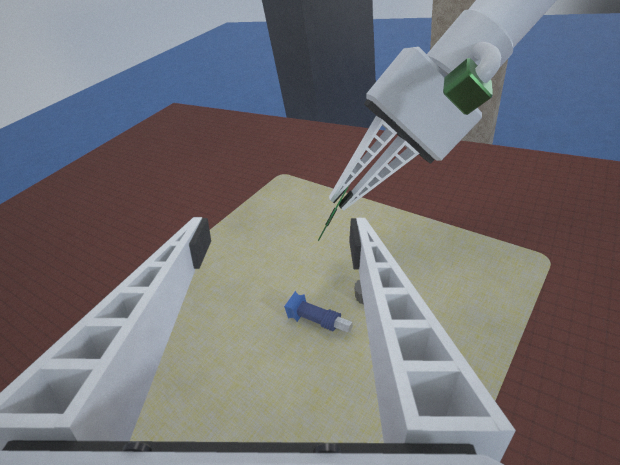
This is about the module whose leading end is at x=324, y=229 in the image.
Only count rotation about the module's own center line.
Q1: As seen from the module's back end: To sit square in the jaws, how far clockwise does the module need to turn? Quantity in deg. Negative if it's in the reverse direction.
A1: -20

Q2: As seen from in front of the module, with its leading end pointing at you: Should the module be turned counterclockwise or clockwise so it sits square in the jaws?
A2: Clockwise

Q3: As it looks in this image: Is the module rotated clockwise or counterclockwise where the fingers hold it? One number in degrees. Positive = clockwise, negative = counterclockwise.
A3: -20

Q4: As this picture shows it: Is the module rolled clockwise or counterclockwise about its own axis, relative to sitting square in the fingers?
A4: Counterclockwise
